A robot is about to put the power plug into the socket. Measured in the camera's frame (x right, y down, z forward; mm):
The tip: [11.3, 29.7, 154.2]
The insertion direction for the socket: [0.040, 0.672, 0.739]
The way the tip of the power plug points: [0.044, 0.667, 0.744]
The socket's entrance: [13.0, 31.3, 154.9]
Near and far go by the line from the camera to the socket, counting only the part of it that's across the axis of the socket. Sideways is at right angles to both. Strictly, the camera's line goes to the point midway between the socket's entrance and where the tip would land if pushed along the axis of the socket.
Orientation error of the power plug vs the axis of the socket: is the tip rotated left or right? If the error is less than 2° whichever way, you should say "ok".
ok

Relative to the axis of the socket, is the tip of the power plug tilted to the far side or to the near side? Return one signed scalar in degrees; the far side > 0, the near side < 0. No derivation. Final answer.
0

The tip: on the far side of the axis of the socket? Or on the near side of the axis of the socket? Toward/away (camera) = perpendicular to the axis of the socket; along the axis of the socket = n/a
Far side

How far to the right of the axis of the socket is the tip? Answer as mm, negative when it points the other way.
-1.6
